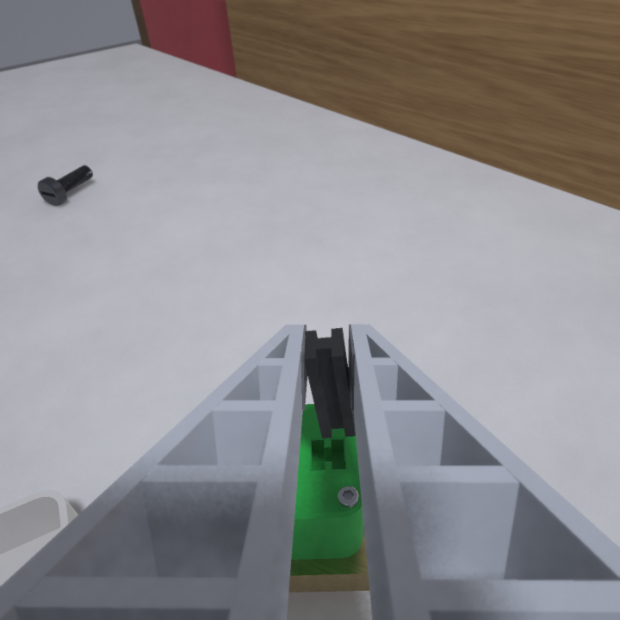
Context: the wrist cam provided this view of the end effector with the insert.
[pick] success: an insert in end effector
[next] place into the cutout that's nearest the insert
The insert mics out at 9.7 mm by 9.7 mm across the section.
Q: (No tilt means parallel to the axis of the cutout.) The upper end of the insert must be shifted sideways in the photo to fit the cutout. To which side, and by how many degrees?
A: Right, 6°
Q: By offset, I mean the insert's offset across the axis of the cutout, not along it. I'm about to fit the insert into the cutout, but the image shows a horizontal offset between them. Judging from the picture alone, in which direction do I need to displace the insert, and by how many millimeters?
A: Left, 3.6 mm.
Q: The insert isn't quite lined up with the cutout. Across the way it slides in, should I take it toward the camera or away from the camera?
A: away
